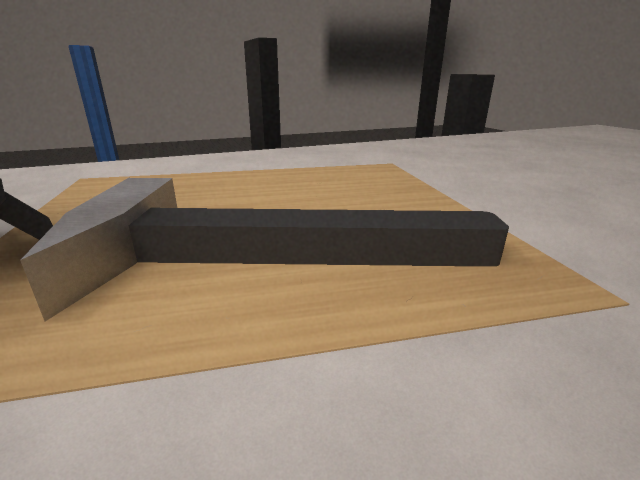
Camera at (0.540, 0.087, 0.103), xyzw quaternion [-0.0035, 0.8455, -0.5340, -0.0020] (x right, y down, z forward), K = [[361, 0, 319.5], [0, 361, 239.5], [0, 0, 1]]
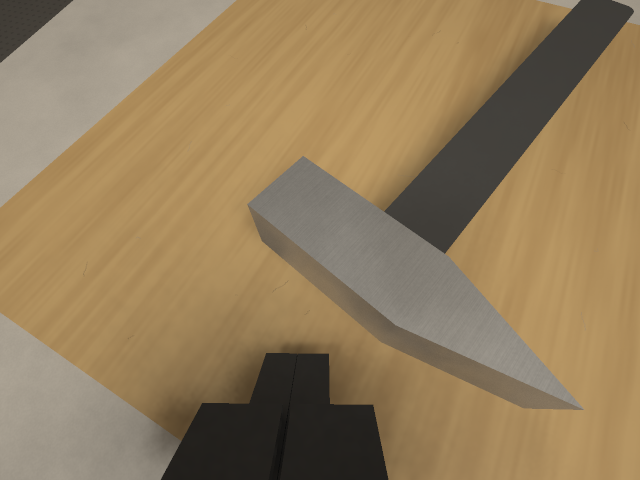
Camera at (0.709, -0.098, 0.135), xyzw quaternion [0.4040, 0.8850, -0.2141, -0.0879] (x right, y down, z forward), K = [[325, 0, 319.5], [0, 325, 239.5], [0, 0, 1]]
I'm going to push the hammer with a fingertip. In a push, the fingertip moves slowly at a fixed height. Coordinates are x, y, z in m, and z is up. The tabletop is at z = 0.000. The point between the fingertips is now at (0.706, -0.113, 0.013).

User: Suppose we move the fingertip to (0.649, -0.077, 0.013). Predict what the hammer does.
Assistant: It slides, and turns counterclockwise by about 25° (seen from above).

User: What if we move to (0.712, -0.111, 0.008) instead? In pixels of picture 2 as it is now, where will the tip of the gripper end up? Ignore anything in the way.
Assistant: (292, 383)

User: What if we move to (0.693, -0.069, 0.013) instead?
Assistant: (426, 430)

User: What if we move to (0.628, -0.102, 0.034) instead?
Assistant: (463, 207)
